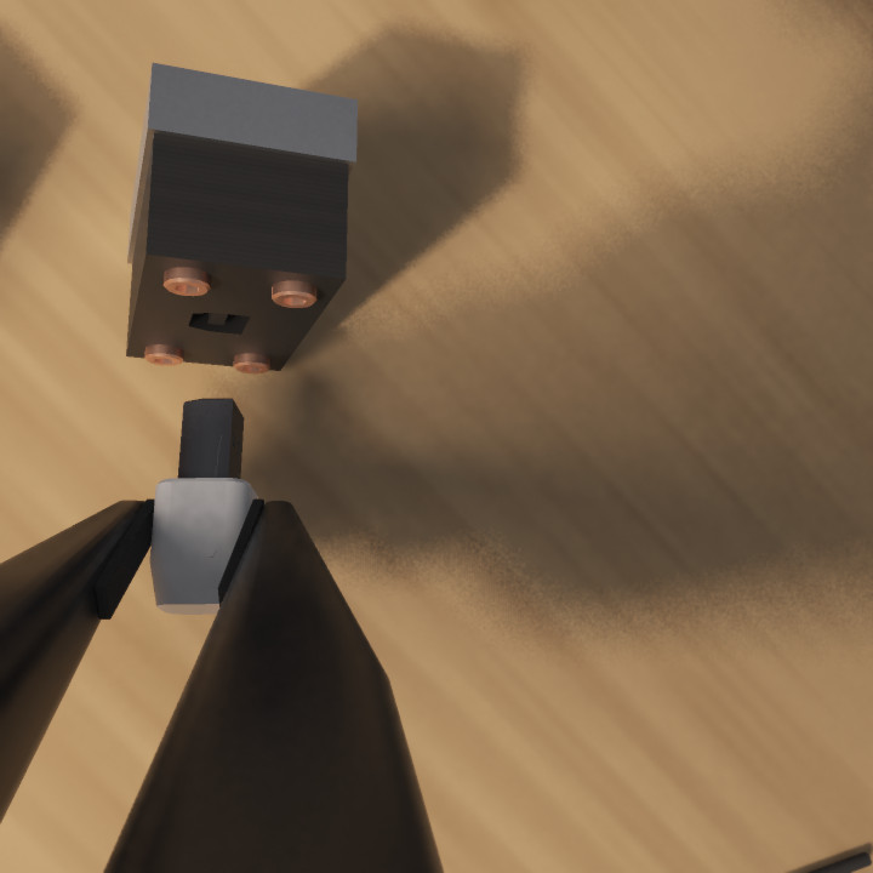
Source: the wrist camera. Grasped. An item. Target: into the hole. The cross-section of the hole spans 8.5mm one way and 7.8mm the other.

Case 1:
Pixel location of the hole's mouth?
[218, 322]

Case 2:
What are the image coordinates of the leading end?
[213, 407]

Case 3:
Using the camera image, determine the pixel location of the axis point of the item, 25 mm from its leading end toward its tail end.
[202, 579]

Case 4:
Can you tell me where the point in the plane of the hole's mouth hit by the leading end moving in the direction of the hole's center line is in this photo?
[217, 331]

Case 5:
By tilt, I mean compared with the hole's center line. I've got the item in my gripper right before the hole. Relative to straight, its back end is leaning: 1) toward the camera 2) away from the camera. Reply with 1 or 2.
1

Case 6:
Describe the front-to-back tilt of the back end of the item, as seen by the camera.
Leaning toward the camera

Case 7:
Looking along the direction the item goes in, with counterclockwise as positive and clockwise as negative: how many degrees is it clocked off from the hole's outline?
20.1°

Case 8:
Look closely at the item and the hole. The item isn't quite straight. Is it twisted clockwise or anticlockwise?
anticlockwise

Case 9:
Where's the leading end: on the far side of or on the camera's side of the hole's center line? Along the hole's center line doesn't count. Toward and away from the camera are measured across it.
Far side

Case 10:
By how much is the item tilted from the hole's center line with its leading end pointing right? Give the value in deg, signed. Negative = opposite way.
0.9

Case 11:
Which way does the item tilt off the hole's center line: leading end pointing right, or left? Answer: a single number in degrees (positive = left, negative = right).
-0.9
